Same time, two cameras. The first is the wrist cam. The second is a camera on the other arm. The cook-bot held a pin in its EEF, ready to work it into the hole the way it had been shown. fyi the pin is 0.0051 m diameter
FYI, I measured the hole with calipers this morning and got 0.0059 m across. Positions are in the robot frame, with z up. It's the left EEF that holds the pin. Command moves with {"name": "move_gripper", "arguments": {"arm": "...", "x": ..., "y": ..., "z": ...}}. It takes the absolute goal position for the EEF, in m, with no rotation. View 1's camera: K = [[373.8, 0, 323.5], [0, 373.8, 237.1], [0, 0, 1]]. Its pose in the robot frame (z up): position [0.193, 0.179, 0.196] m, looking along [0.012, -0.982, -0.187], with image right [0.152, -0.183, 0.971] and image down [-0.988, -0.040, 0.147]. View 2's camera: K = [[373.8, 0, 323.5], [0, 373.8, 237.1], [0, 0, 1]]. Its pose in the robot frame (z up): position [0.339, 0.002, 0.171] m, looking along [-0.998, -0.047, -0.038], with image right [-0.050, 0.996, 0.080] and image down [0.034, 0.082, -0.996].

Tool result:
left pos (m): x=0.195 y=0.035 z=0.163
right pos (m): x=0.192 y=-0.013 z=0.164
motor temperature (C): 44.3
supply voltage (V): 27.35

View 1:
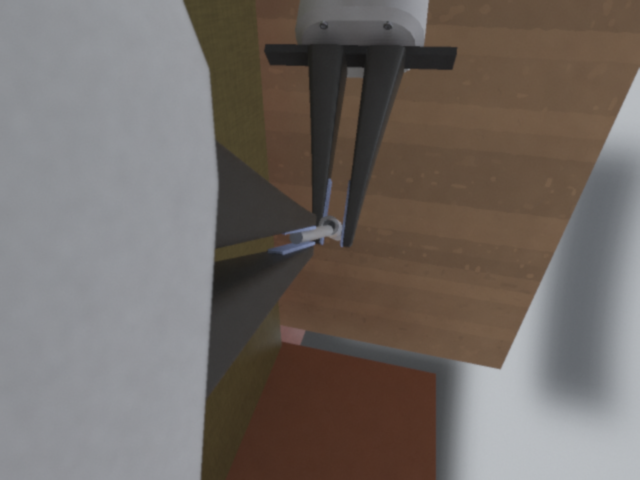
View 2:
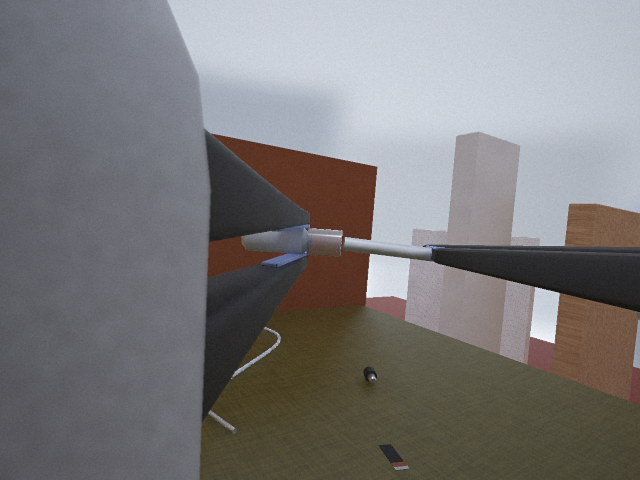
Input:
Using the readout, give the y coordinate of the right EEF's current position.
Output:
-0.013 m
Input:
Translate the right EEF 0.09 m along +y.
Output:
{"name": "move_gripper", "arguments": {"arm": "right", "x": 0.192, "y": 0.077, "z": 0.164}}
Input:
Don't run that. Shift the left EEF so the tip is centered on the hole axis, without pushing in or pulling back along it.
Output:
{"name": "move_gripper", "arguments": {"arm": "left", "x": 0.197, "y": 0.035, "z": 0.163}}
